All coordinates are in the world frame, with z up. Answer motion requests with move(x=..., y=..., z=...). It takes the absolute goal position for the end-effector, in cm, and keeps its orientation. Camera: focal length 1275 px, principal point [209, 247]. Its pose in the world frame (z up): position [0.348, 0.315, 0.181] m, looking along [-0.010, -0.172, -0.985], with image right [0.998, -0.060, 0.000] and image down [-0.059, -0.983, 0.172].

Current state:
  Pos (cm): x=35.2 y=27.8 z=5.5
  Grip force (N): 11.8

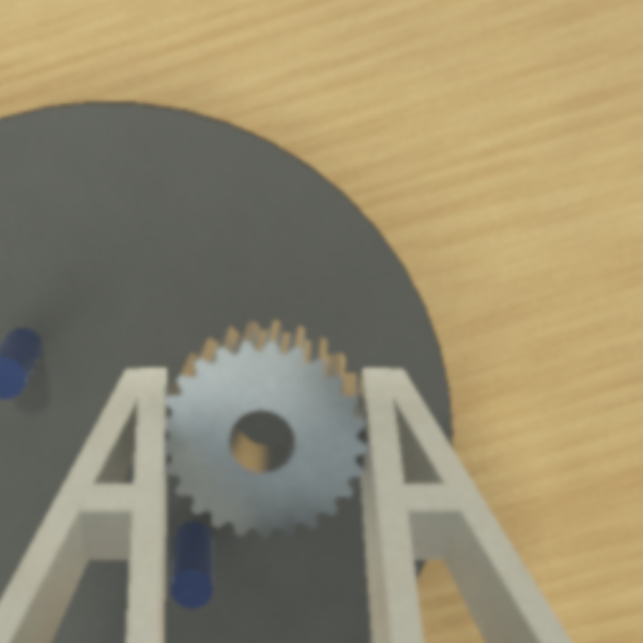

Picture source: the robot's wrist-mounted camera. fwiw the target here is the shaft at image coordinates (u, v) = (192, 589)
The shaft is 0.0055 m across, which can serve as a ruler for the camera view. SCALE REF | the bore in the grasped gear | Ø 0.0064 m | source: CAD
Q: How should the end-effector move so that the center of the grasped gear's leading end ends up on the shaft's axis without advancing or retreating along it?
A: move(x=34.2, y=24.4, z=5.5)
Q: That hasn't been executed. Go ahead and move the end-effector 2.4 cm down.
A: move(x=35.2, y=27.8, z=3.1)
